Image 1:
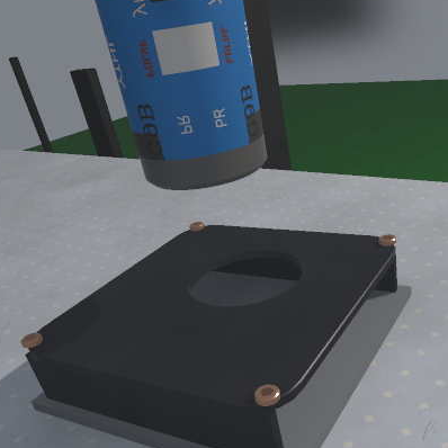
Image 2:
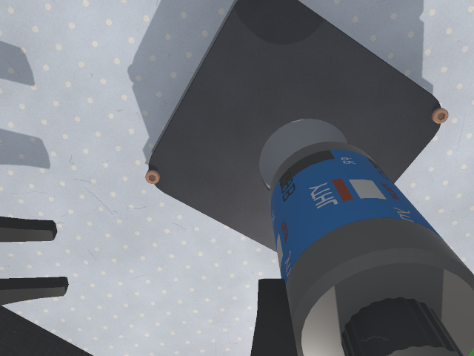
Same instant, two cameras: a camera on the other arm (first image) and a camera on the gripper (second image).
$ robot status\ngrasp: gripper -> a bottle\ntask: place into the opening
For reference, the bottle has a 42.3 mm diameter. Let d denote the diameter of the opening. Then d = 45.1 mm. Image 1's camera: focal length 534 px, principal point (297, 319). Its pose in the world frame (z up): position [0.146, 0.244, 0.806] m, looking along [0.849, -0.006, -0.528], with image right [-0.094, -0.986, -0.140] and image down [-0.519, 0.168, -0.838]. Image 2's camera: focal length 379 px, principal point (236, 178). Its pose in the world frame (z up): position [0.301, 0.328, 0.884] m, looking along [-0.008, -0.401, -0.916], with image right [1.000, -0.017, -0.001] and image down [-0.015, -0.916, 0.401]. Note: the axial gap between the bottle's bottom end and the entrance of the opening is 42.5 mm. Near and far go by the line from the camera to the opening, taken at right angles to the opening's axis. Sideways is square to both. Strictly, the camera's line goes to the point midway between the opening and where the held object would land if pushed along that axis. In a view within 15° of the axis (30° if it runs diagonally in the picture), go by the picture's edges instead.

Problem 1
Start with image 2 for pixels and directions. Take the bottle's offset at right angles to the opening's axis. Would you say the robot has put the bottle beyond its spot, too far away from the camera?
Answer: No
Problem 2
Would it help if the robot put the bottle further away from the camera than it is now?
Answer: Yes
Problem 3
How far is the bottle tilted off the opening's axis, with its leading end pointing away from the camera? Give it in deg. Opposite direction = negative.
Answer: -1
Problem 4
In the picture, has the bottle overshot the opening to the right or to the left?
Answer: It has overshot to the right.
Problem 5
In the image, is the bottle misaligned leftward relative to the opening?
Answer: No
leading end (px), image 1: (207, 171)
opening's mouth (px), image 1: (245, 276)
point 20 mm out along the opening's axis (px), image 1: (235, 228)
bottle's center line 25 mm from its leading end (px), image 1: (191, 94)
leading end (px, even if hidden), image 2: (324, 192)
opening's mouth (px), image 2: (305, 164)
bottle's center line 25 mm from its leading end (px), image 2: (340, 228)
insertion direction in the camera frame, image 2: [0.00, -0.40, 0.92]
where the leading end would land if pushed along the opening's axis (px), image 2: (305, 154)
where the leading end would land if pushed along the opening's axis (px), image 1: (232, 278)
